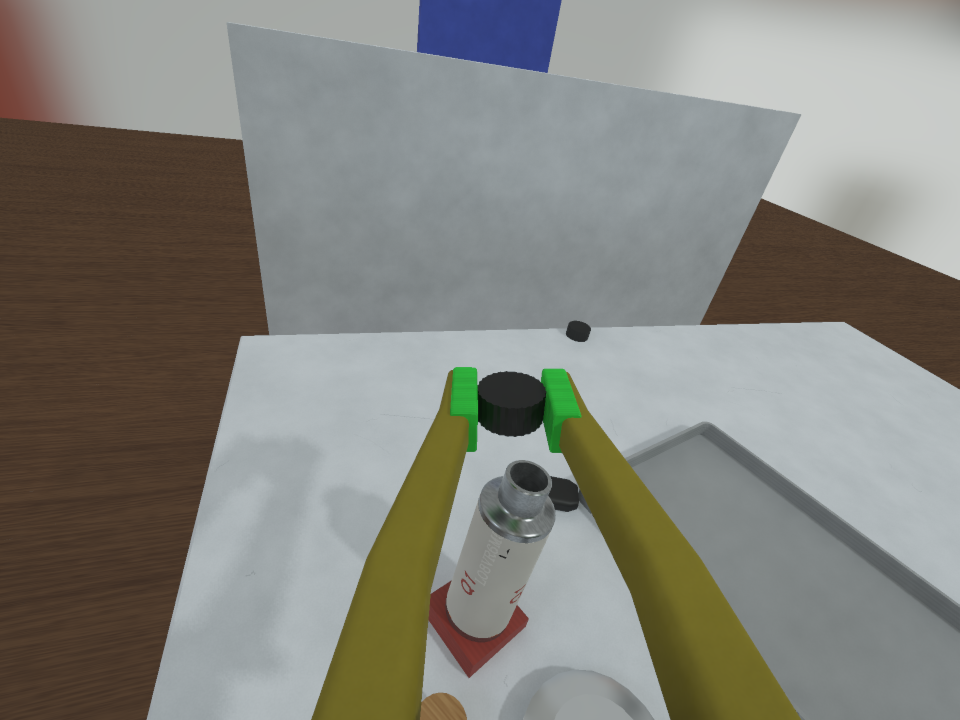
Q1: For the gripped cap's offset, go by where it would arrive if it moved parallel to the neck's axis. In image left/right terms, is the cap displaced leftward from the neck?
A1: Yes

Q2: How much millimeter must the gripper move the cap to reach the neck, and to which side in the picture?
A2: 15.1 mm to the right

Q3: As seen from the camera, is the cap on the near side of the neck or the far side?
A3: near

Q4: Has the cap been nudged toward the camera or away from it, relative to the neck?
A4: Toward it

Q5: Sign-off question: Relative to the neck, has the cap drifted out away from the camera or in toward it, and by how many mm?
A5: In toward the camera, 5.2 mm

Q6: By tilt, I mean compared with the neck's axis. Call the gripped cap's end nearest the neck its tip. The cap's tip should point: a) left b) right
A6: a
